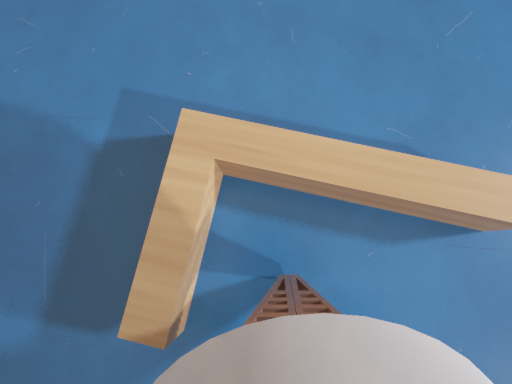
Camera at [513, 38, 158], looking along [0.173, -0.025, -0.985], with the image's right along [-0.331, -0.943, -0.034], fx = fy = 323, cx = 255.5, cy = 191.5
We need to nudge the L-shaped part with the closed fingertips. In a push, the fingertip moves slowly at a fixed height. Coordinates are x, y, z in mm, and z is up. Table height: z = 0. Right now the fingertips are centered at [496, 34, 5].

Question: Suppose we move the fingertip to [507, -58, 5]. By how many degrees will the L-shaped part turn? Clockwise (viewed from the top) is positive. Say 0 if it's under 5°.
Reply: -9

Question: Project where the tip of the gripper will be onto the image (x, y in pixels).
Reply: [463, 191]

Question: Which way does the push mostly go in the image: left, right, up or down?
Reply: right

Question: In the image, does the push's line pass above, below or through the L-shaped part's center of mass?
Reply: Below it

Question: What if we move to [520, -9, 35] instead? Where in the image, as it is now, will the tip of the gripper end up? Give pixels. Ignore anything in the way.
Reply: [378, 187]
